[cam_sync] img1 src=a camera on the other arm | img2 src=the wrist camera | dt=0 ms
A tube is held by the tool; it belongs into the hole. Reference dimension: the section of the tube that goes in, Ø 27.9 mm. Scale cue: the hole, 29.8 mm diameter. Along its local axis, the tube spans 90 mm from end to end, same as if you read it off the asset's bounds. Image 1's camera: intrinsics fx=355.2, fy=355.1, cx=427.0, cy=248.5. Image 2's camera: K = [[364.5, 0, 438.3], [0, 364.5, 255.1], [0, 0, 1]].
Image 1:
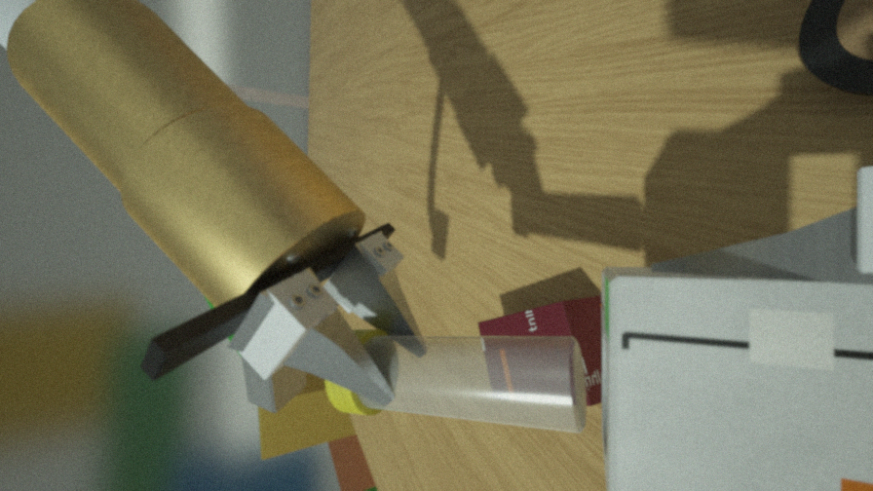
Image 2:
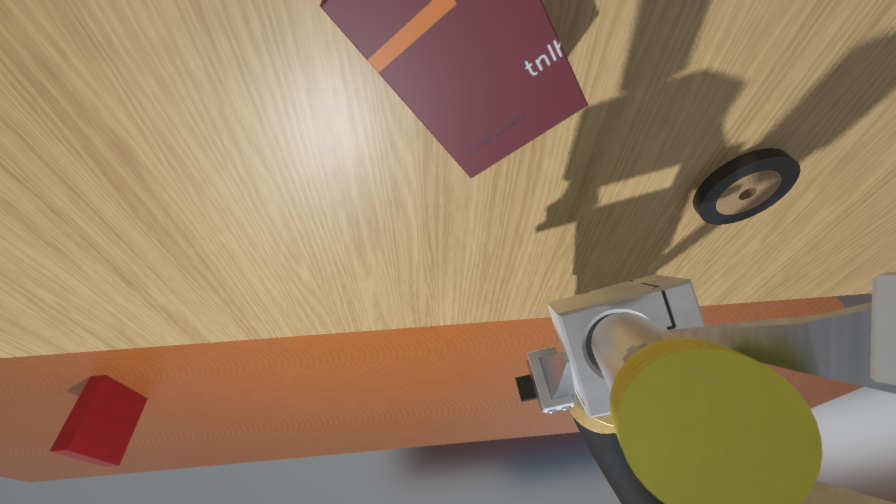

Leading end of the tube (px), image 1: [580, 383]
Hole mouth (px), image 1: [604, 391]
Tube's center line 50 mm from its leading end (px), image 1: [436, 374]
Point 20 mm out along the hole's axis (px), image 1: [533, 381]
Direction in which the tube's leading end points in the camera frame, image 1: [0.87, -0.11, -0.47]
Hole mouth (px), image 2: [621, 346]
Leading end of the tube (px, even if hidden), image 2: [626, 344]
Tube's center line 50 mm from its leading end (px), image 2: [657, 377]
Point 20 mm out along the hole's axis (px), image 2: [637, 359]
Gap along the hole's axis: 6.5 mm
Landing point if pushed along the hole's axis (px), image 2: [621, 340]
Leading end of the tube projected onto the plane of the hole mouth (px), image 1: [603, 386]

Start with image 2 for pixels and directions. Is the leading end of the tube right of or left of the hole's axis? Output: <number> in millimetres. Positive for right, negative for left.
-0.1

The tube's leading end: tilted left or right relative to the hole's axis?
Right

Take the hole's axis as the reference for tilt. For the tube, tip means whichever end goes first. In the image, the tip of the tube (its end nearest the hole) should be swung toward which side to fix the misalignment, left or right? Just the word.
left

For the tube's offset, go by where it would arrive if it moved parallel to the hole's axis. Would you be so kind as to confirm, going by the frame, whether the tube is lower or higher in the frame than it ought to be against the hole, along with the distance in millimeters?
Higher, 2.5 mm

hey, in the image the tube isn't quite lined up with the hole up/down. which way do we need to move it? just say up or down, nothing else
down

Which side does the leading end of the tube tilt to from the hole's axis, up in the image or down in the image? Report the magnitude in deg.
Down, 2°

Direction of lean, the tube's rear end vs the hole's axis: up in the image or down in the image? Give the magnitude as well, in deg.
Up, 2°

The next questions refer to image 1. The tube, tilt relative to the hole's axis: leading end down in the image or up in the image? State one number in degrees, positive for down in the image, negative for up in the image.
-5

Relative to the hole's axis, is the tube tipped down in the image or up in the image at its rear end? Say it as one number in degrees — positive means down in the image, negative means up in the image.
5

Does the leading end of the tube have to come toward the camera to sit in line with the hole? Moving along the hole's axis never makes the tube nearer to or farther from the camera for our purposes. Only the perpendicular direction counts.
Yes

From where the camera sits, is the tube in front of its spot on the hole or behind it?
behind

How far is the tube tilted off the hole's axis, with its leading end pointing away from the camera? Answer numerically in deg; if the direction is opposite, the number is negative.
-6

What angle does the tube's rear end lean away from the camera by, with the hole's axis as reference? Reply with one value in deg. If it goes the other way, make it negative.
6
